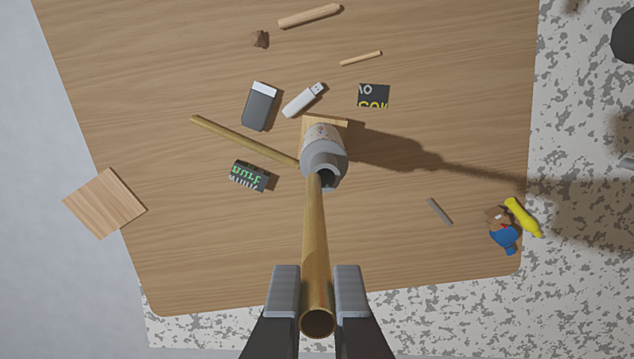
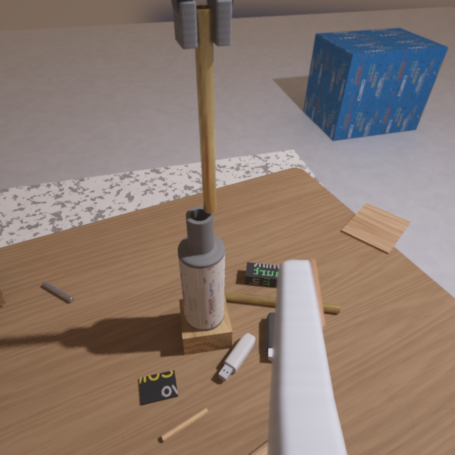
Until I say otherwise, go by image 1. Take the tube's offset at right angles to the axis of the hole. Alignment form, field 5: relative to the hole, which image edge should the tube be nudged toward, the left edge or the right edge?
Right edge

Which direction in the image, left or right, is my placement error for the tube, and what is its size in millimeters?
Left, 7.6 mm

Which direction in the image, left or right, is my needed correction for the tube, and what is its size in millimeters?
Right, 7.6 mm

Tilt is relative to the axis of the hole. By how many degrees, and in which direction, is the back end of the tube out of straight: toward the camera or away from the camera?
2°, toward the camera

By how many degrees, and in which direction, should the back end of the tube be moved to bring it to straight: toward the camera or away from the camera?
2°, away from the camera

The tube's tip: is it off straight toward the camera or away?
Away, by 2°.
